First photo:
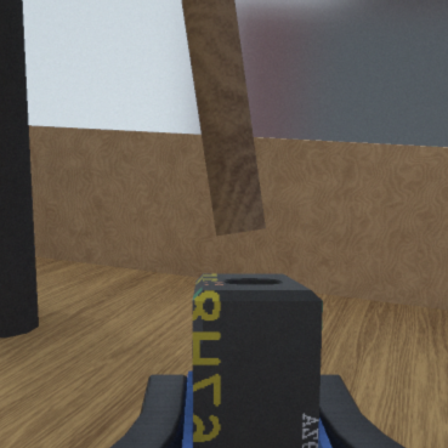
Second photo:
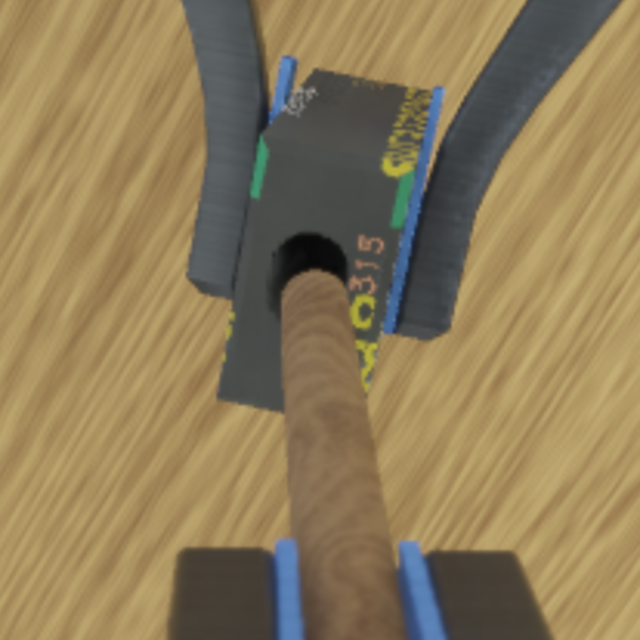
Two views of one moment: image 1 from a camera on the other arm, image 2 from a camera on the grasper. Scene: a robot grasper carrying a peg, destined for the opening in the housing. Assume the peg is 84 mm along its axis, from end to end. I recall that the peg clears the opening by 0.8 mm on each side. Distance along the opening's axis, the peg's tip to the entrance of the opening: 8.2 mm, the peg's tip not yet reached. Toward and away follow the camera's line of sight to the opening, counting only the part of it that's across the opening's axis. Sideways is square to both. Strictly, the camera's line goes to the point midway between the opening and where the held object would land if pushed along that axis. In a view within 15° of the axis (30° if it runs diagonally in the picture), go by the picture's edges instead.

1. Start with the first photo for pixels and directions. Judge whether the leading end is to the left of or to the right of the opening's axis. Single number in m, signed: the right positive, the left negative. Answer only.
-0.0021
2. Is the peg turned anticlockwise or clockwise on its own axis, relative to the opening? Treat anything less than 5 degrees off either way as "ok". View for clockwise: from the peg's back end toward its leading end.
Anticlockwise
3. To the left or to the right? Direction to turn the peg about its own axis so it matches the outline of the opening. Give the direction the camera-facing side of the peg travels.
Left
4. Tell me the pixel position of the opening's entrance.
[252, 281]
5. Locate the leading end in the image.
[240, 232]
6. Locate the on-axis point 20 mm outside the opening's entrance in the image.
[254, 159]
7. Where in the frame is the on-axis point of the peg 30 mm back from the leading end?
[214, 46]
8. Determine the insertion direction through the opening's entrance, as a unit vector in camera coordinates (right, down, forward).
[0.00, 0.99, 0.17]
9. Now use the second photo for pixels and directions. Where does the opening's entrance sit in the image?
[307, 282]
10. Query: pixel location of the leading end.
[314, 315]
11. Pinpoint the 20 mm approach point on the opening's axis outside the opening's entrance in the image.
[286, 332]
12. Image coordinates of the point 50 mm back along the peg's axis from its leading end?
[335, 503]
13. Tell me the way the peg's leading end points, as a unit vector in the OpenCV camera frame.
[-0.01, -0.41, 0.91]
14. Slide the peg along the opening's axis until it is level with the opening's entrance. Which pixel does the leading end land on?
[322, 295]
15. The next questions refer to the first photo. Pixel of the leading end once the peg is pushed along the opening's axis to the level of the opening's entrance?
[240, 280]
